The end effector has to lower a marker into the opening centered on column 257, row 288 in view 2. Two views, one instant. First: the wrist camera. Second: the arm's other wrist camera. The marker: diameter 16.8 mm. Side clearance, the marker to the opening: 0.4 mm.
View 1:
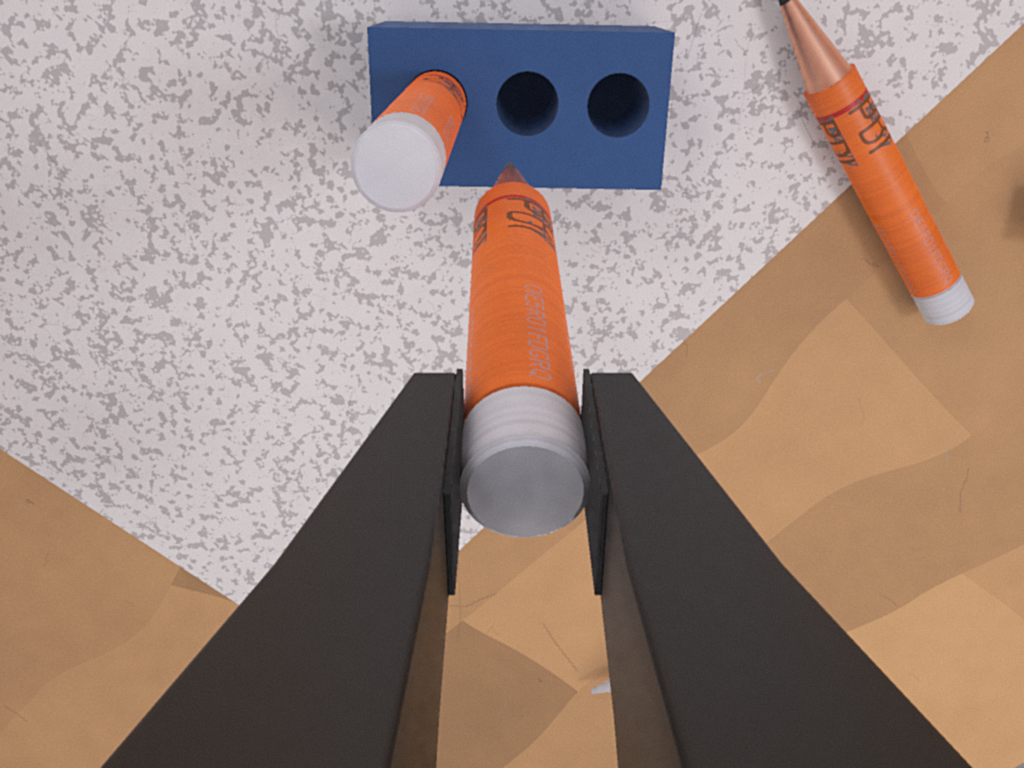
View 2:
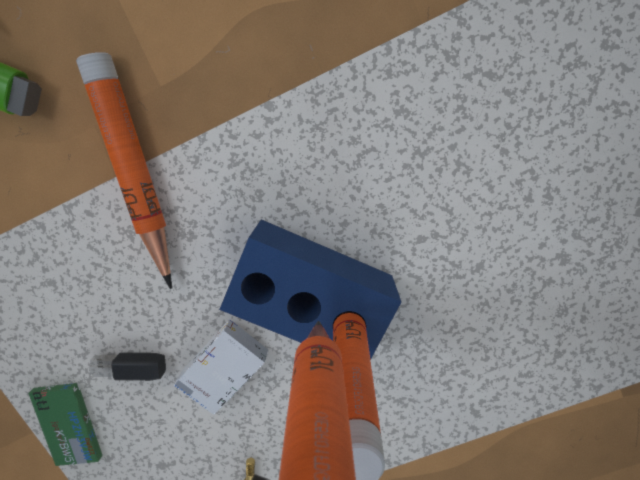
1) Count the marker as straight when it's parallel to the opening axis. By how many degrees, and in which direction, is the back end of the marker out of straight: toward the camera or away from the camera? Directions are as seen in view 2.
7.3°, toward the camera

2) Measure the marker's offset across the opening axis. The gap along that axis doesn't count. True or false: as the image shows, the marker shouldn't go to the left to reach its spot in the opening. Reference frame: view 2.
False
